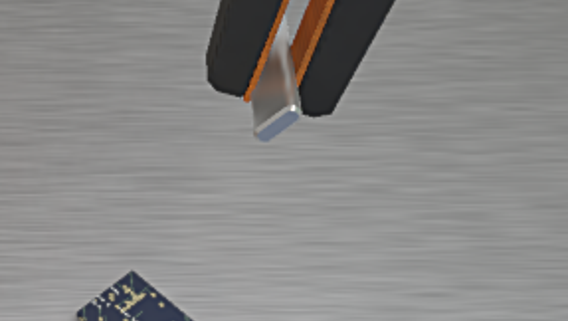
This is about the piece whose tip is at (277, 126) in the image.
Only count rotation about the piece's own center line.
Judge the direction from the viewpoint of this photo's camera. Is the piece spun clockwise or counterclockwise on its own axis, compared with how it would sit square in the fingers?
clockwise

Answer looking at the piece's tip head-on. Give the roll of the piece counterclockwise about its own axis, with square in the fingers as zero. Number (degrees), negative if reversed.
-30

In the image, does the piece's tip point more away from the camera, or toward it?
toward
